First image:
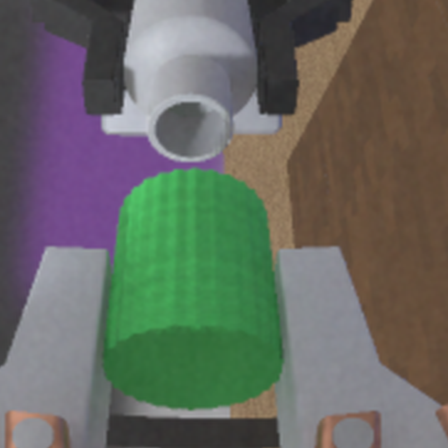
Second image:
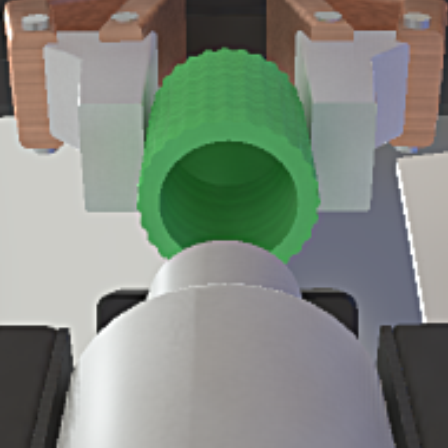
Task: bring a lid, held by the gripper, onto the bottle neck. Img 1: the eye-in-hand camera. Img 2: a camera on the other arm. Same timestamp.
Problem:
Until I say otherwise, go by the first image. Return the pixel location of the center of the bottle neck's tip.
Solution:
[190, 130]

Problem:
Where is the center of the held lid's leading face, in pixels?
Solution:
[193, 222]

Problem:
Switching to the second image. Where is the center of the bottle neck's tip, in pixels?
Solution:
[224, 305]

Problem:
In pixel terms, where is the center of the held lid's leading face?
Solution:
[228, 204]

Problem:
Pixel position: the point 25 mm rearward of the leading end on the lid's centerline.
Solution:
[227, 127]

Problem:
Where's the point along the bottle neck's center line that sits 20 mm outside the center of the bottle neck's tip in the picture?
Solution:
[224, 217]

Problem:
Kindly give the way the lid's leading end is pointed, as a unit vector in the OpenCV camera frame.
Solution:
[0.01, 0.50, -0.87]

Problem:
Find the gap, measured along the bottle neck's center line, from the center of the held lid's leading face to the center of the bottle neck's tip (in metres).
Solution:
0.0242 m

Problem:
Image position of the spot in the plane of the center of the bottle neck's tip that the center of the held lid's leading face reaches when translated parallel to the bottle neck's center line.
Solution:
[229, 307]

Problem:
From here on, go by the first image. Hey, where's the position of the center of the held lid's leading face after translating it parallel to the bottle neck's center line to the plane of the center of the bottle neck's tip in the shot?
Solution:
[193, 129]

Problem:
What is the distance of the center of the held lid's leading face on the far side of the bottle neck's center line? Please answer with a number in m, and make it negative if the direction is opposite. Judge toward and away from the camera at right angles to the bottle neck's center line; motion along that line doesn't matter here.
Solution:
-0.0003
